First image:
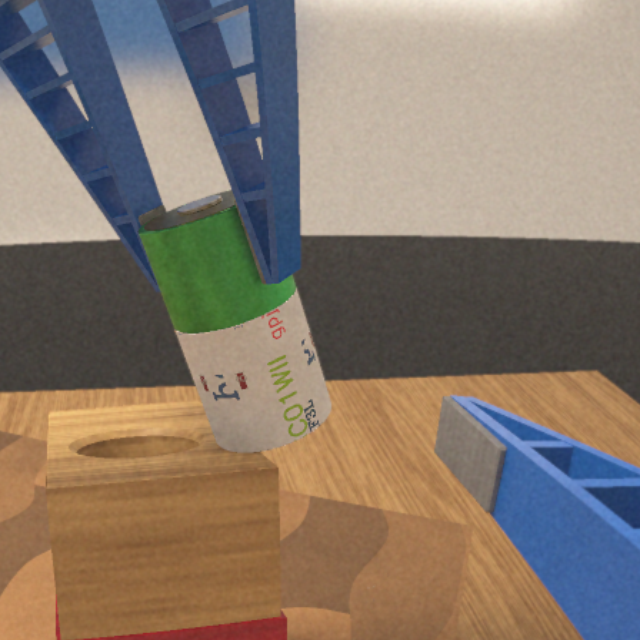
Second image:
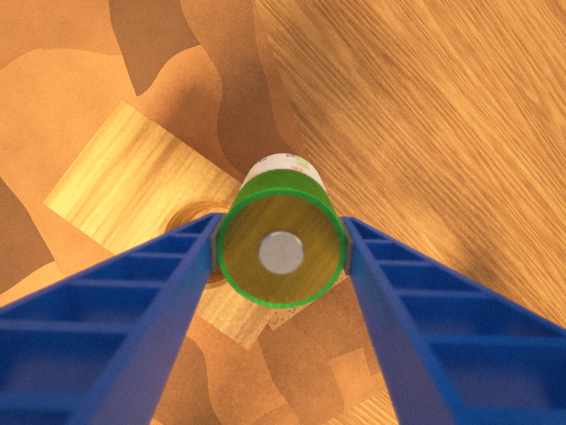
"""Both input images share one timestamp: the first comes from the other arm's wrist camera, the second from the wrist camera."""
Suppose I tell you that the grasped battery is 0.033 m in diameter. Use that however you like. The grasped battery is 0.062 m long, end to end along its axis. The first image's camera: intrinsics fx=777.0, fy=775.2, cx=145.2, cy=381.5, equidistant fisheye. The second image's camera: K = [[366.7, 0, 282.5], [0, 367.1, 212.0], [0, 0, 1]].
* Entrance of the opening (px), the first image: (137,441)
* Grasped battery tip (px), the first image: (273,420)
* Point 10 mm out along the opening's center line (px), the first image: (135,407)
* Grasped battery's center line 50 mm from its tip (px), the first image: (214,248)
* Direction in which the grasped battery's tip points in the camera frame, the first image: [0.35, 0.88, 0.33]
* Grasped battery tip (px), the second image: (283,193)
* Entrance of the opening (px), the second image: (203,242)
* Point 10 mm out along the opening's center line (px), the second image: (199,242)
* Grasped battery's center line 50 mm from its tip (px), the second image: (281,236)
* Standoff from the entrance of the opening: 6 mm
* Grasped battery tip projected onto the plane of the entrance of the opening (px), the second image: (282,195)
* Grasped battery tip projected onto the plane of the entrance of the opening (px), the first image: (273,441)
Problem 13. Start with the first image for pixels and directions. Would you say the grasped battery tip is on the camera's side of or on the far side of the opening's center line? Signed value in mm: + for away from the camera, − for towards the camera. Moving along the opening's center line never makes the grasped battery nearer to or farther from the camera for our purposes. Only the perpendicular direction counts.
-9
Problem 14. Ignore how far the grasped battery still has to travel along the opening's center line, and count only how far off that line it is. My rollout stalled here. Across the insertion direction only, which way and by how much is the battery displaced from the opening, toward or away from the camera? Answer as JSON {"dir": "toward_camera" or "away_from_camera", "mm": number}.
{"dir": "toward_camera", "mm": 9}
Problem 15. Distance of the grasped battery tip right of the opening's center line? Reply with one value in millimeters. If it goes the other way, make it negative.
38
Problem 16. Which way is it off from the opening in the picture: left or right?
Right
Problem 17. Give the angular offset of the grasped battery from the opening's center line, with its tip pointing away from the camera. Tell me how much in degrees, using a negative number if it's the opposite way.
13.9
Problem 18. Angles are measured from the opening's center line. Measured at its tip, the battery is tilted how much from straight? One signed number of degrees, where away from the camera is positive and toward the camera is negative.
+13.9°
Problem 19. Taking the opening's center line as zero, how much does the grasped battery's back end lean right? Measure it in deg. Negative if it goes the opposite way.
-15.9
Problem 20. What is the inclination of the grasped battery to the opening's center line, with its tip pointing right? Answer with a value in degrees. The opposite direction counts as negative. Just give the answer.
15.9
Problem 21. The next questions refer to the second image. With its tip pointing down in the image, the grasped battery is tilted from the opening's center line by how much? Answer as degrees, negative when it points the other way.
-20.9
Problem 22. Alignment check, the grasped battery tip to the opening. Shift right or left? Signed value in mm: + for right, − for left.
-33
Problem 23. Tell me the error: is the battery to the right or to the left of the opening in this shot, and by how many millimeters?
To the right, 33 millimeters
